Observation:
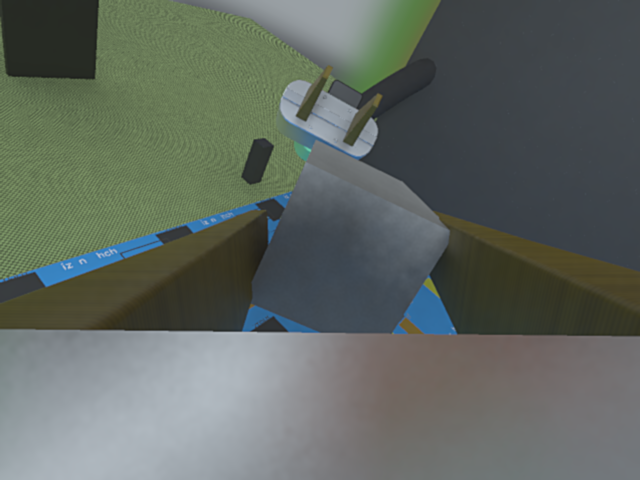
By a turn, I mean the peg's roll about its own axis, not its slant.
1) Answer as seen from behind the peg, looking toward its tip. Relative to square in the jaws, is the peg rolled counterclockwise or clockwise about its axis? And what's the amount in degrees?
Clockwise, 25.0 degrees

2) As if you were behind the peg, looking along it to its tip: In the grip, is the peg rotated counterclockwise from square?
No

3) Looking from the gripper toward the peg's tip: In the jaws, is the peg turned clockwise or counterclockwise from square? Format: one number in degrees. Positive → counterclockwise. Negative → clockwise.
-25.0
